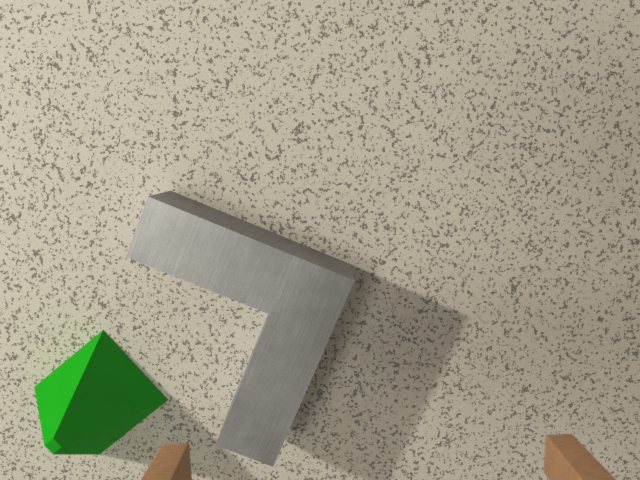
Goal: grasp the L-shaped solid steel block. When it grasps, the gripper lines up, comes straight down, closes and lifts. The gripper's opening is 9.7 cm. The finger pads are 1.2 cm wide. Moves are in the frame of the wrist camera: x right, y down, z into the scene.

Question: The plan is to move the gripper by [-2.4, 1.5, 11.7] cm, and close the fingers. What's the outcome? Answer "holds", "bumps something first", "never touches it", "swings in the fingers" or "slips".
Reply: swings in the fingers

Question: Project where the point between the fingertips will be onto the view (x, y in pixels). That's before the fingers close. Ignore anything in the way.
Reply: [297, 388]
